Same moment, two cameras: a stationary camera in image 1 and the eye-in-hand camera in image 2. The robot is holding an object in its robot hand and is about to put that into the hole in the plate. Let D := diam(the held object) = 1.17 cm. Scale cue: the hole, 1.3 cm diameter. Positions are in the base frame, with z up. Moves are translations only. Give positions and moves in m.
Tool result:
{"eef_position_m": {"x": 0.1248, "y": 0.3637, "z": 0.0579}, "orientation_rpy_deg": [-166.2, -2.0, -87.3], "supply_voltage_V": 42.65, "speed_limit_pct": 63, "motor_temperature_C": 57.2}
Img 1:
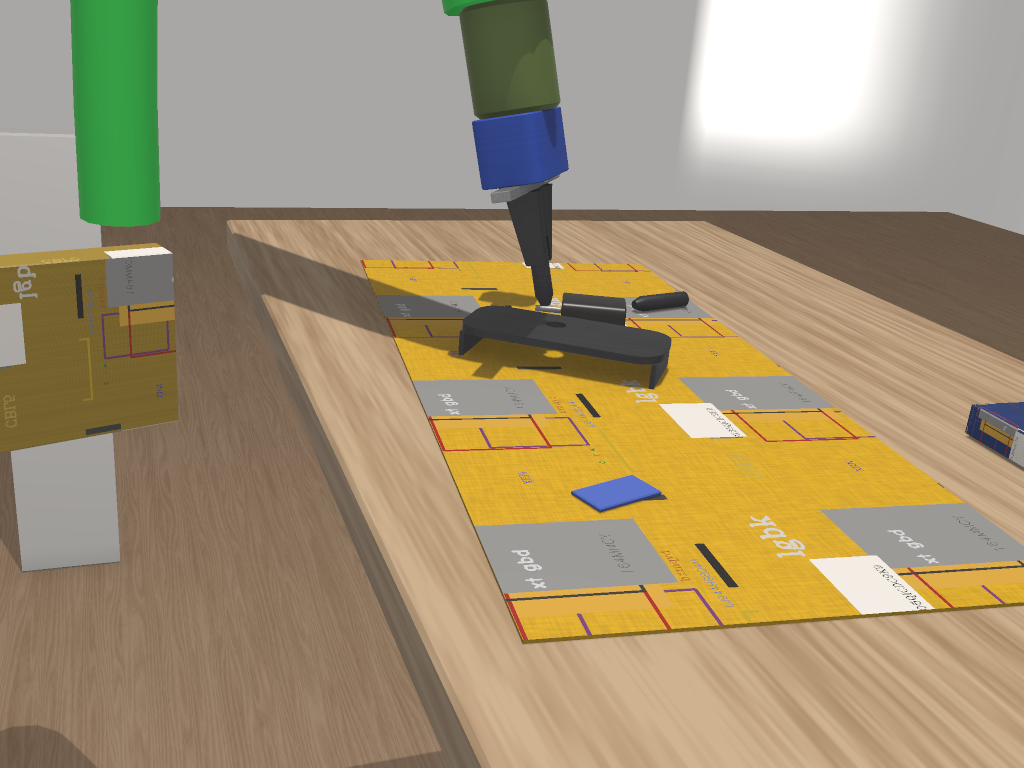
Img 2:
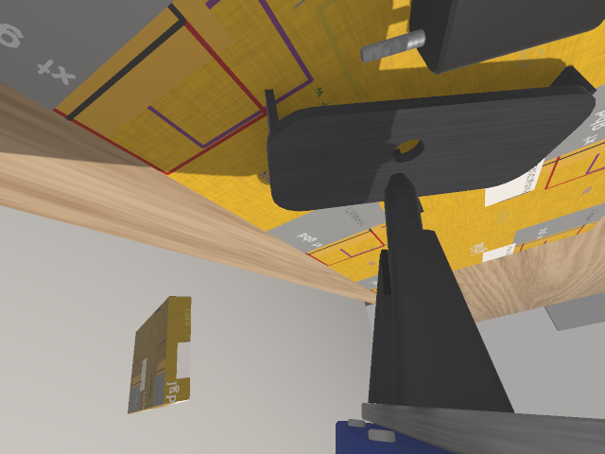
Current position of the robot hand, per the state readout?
{"x": 0.1248, "y": 0.3637, "z": 0.0579}
